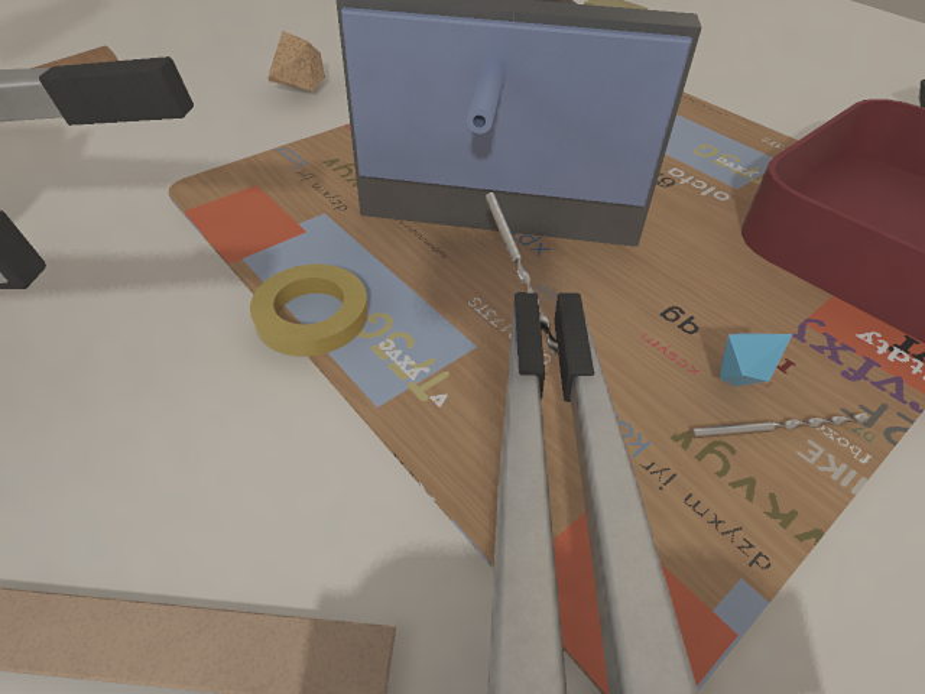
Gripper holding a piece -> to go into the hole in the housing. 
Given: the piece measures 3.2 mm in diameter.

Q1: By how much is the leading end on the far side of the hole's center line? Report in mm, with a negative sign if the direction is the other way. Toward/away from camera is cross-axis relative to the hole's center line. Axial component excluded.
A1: 21.4

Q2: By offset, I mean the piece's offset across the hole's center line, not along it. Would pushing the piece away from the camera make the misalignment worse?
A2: Yes

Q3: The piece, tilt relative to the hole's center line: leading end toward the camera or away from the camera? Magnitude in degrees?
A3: toward, 13 deg

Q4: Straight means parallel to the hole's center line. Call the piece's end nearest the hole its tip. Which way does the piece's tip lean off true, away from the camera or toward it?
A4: Toward

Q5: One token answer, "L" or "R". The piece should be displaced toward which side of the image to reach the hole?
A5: L

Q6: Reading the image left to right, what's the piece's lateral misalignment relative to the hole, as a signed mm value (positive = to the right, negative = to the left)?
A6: +8.6 mm

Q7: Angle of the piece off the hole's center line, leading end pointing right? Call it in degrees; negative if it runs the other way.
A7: -29

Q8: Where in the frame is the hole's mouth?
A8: (479,121)

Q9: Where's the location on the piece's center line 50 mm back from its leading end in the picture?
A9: (545,327)

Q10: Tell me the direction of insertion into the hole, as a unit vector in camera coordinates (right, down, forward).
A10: [0.15, -0.70, 0.70]

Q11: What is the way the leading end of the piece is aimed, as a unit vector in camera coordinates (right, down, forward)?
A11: [-0.30, -0.85, 0.43]

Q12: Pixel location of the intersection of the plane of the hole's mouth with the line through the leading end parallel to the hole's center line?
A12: (490,188)
